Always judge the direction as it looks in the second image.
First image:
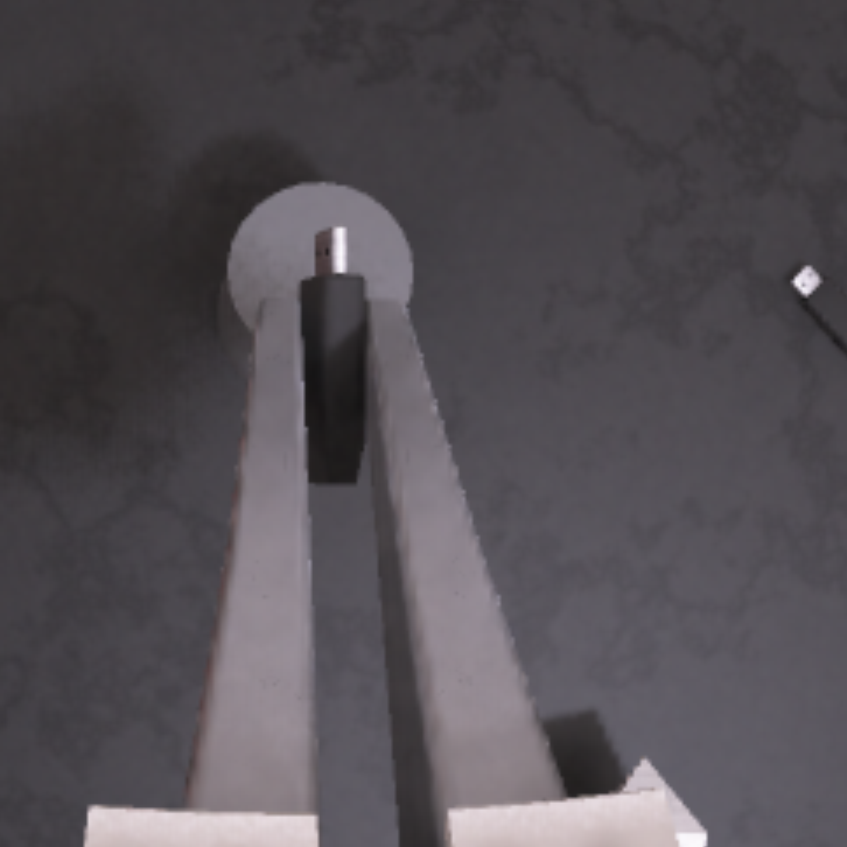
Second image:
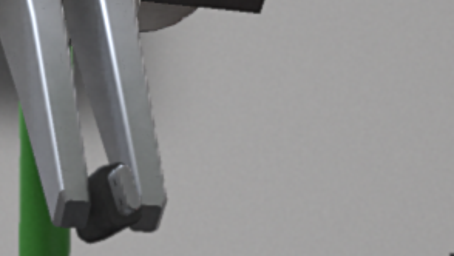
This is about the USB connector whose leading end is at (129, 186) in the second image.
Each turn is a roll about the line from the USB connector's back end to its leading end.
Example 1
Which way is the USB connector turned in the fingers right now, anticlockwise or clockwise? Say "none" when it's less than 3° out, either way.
Anticlockwise
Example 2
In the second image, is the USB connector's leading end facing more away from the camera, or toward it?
Toward
